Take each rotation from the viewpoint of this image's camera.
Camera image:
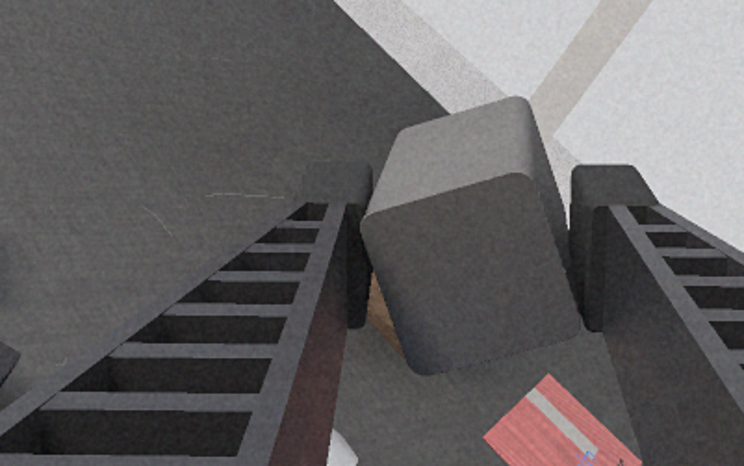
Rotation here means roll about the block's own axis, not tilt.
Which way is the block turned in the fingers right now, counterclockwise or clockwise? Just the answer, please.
Counterclockwise
